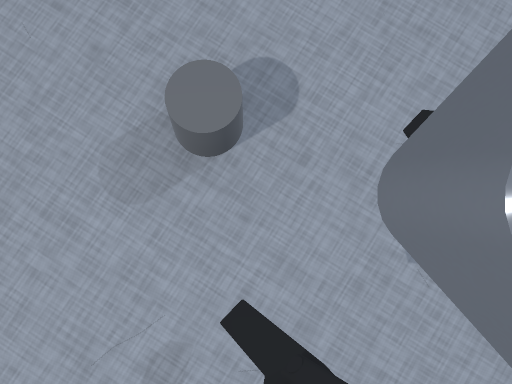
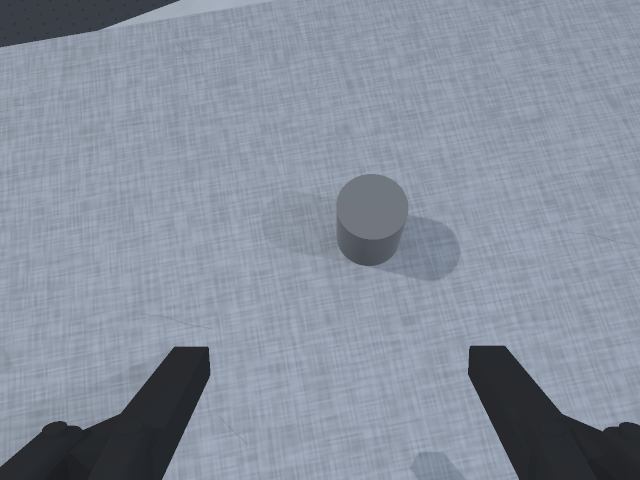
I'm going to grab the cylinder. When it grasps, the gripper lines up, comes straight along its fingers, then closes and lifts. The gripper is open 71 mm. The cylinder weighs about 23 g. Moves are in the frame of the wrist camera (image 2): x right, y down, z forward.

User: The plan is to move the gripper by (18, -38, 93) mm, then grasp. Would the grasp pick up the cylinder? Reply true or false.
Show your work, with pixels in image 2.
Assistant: Open fingertips: (291, 230) and (452, 229)
Their height above the table: 23 mm
Way in: clear.
The fingers overlap it by 15 mm from their tips.
Width at the pads: 29 mm
Once gripped, the pads press on it about 10° from head-on.
Weight: about 23 g
Center of mass: (370, 222)
The pads can hold that.
Answer: true

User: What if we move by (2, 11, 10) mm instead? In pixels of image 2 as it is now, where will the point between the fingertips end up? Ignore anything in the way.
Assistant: (342, 392)

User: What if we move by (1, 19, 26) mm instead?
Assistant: (339, 402)

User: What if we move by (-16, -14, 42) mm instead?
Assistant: (288, 295)

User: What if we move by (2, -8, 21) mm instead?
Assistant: (343, 320)

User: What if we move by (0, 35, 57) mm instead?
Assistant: (333, 419)

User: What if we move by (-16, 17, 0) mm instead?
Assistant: (280, 423)
